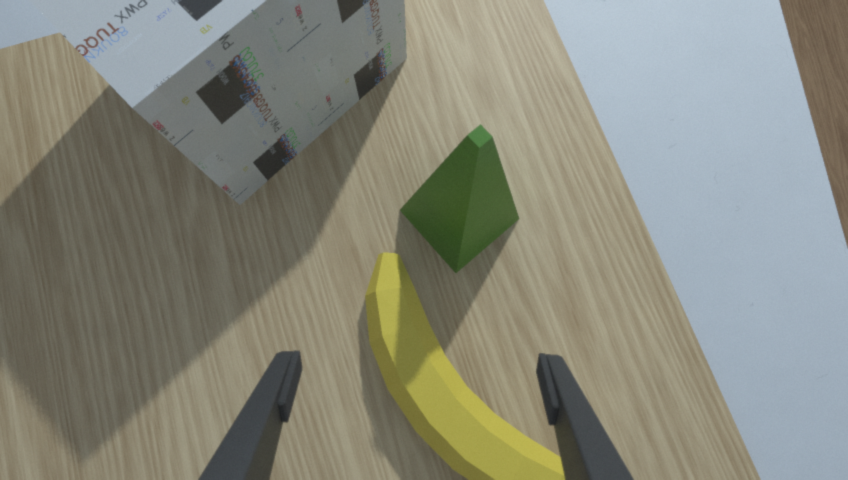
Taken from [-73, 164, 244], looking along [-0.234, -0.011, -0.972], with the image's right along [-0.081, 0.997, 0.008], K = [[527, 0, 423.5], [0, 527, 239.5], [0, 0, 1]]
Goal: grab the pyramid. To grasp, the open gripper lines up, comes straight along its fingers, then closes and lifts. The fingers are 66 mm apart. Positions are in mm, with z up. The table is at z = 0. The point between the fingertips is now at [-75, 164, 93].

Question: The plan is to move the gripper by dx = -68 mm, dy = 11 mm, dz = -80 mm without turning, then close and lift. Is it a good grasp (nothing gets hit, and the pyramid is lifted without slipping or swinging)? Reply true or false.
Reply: false
